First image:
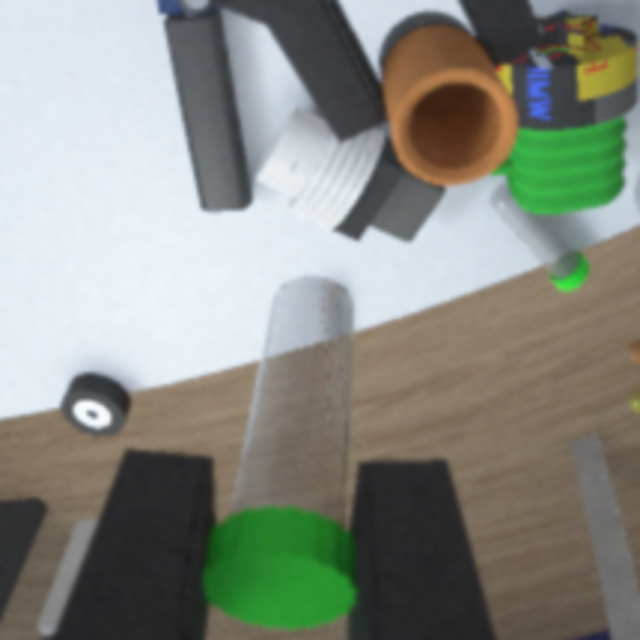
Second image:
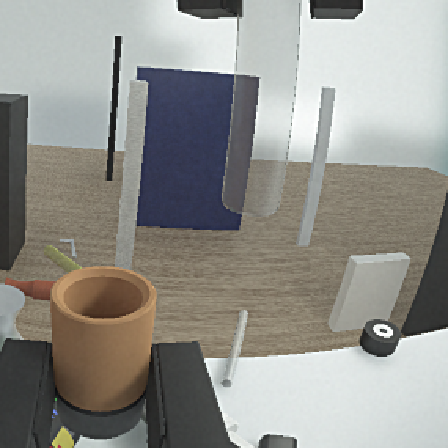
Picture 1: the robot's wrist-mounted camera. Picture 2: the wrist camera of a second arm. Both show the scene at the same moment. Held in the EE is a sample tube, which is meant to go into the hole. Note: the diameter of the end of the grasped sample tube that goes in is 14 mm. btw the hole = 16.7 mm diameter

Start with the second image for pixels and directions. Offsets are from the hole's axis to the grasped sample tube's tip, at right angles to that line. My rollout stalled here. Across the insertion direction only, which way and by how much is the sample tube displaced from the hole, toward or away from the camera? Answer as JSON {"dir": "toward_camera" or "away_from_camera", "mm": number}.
{"dir": "away_from_camera", "mm": 19.2}

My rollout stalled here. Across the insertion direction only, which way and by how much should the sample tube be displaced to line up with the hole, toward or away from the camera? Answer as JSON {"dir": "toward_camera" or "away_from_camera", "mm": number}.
{"dir": "toward_camera", "mm": 19.2}

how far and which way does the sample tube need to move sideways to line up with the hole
30.5 mm left

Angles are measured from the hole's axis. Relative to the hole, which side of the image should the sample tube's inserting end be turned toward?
Right
